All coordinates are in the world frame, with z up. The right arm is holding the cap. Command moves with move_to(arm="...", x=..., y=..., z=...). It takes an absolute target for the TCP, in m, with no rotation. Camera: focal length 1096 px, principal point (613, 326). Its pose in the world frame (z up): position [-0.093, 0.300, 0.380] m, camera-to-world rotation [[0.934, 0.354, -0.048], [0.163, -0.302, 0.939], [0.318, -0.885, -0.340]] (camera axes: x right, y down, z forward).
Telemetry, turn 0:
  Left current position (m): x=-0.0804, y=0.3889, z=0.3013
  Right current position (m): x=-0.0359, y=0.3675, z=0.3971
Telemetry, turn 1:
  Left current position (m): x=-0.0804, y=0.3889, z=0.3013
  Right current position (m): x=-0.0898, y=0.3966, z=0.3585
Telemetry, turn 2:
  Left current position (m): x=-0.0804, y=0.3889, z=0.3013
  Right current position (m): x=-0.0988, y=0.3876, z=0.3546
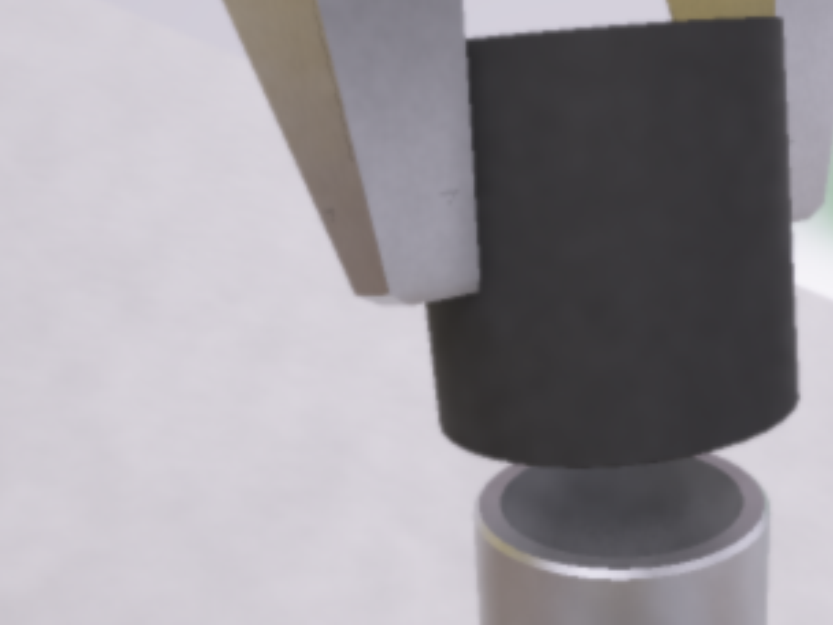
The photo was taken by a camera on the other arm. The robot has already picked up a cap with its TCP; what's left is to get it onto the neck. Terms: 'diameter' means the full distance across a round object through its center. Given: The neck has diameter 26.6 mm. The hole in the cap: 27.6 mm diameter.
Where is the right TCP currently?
x=-0.0988, y=0.3876, z=0.3546

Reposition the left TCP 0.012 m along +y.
move_to(arm="left", x=-0.0804, y=0.4009, z=0.3013)
